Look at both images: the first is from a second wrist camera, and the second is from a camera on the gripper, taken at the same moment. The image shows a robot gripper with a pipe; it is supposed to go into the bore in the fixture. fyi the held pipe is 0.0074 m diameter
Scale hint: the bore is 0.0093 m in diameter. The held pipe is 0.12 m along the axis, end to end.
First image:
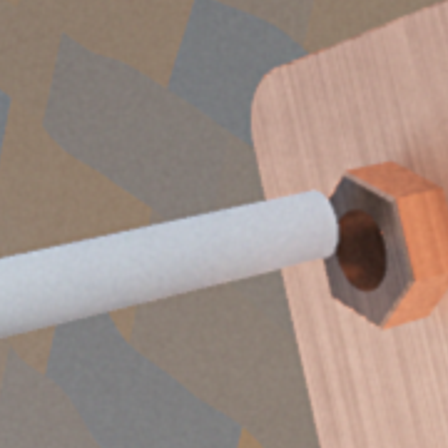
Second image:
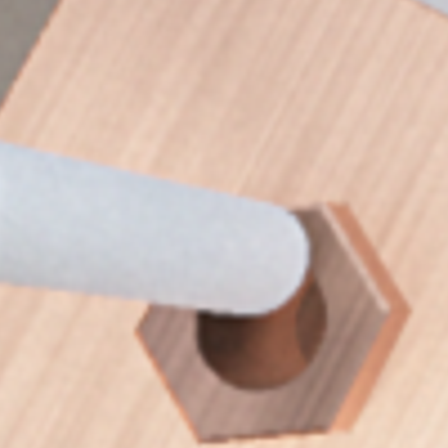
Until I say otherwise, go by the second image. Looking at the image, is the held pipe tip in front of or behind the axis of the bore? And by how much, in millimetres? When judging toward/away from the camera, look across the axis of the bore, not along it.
0 mm
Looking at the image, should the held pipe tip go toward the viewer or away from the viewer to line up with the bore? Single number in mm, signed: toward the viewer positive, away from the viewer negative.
0
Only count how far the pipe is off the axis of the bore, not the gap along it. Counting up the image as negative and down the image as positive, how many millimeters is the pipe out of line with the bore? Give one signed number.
-4 mm
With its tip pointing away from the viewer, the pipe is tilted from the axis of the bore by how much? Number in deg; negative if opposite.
-5
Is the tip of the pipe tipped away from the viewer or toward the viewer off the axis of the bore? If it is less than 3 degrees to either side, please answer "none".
toward
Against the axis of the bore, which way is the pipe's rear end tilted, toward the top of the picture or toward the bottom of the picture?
up
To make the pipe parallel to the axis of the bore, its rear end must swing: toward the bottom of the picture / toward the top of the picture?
down
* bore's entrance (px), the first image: (360,250)
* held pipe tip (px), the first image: (318,223)
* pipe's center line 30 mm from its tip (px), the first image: (65,283)
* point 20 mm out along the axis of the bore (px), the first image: (208,288)
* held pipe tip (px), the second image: (254,258)
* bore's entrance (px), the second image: (260,321)
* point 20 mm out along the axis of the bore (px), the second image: (175,321)
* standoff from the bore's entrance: 4 mm
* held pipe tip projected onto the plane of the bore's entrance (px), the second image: (268,259)
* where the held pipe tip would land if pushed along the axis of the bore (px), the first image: (344,218)
